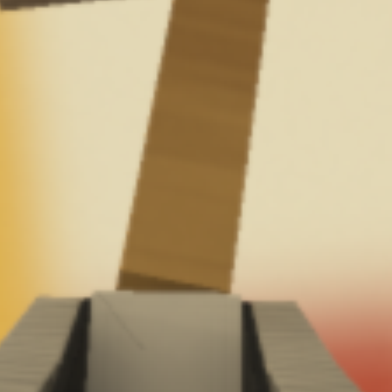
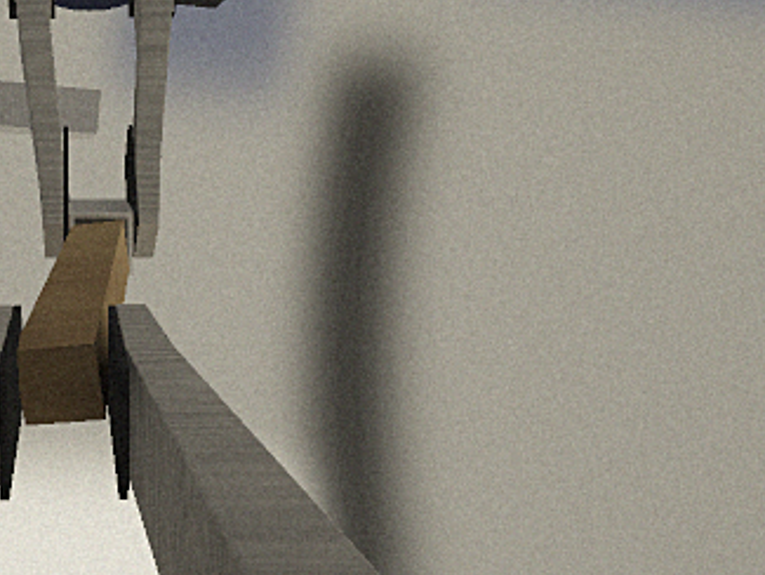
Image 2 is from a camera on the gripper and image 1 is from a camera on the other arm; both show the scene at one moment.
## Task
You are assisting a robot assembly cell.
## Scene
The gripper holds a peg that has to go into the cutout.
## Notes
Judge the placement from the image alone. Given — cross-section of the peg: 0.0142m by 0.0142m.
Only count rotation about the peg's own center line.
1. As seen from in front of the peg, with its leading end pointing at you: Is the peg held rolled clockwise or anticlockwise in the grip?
clockwise
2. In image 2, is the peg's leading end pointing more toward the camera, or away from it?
away
